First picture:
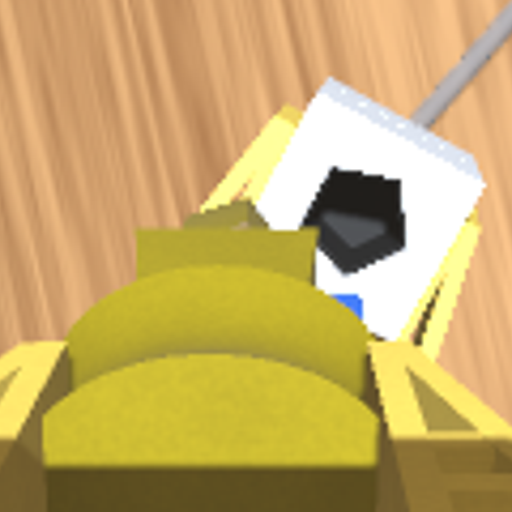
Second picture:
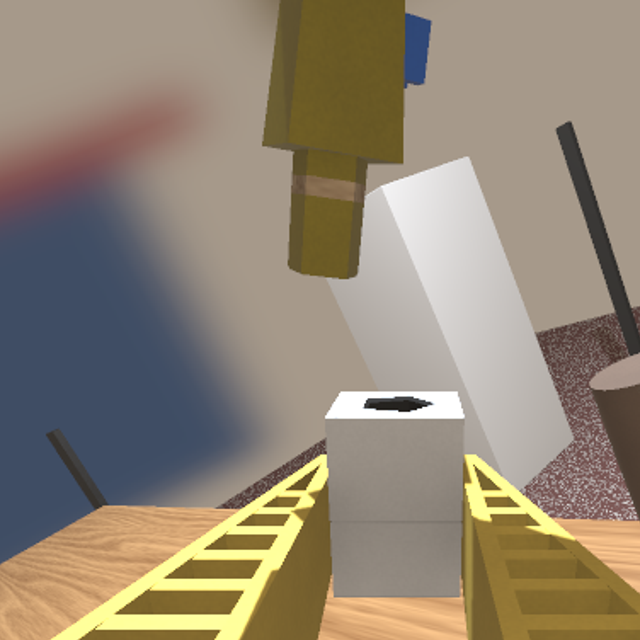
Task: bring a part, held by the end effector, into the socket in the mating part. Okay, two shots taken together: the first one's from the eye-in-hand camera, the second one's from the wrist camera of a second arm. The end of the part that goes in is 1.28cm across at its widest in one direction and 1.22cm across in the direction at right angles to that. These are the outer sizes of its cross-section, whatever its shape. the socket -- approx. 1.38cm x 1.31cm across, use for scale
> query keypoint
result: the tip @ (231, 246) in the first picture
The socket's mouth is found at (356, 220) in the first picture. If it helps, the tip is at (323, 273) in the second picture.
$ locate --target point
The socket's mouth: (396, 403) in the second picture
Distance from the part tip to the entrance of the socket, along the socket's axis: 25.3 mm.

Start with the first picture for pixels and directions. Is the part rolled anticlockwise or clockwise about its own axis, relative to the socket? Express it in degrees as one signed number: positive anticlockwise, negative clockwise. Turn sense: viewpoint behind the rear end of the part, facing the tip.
+28

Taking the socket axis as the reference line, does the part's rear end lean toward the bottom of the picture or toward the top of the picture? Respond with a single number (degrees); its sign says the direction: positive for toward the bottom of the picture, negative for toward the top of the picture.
+7

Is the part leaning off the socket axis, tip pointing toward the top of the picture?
yes
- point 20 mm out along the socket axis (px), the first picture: (351, 243)
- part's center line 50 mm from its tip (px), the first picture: (219, 398)
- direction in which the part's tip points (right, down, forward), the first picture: [-0.01, -0.37, 0.93]
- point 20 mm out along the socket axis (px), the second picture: (395, 302)
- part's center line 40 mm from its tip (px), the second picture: (341, 11)
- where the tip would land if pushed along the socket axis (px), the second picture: (329, 410)
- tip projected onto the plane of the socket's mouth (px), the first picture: (251, 216)

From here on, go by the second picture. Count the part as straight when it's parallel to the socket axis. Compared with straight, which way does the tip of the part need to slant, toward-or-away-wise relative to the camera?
Toward the camera

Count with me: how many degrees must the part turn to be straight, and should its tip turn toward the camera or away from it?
4 degrees, toward the camera.

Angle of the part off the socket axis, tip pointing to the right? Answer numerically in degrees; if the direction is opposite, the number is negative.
-7

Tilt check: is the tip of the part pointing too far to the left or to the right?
left
